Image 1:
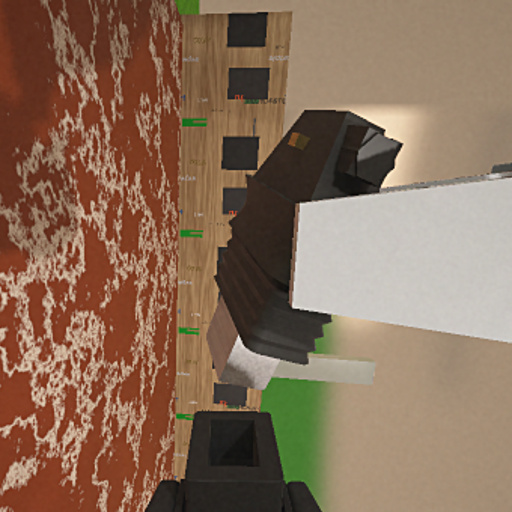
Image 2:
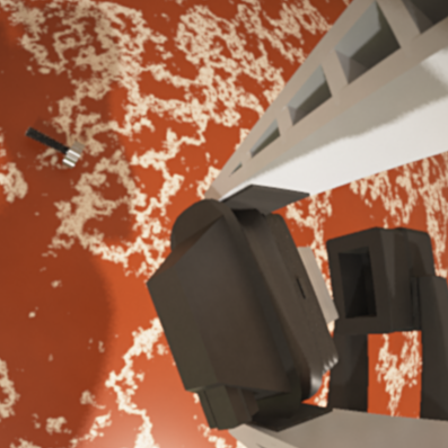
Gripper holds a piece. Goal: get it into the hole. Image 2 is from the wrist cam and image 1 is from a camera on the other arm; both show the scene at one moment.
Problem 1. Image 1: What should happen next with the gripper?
Tilt the piece's rear end 21° left and 7° away from the camera, pivoting on its tip. Turn it 13° clockwise, as seen from its rear end. Move the piece 1 mm away from the camera. Then push it straight in.
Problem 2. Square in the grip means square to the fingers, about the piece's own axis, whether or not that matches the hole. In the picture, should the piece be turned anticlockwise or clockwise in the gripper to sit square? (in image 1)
clockwise
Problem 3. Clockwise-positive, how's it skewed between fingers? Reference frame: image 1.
-14°
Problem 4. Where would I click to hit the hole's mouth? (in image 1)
(233, 440)
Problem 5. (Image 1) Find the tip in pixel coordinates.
(232, 362)
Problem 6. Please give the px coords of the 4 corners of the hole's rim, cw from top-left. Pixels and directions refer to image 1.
(210, 419), (254, 419), (260, 466), (207, 465)
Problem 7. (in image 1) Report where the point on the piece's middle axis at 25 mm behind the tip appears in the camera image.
(266, 285)
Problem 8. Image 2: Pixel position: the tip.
(308, 288)
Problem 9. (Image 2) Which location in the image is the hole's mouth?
(357, 283)
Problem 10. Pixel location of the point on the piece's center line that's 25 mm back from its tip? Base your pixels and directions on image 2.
(275, 299)
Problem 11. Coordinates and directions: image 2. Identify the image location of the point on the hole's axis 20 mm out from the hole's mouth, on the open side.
(324, 285)
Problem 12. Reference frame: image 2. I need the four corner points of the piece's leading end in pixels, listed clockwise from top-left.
(280, 263), (311, 248), (338, 315), (304, 327)
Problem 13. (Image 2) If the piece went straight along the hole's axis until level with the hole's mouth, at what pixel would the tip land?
(356, 285)
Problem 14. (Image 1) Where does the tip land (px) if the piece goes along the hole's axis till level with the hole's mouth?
(231, 442)
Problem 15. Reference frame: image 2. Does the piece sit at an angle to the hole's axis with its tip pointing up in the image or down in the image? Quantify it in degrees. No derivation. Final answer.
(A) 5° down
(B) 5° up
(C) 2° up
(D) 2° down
B
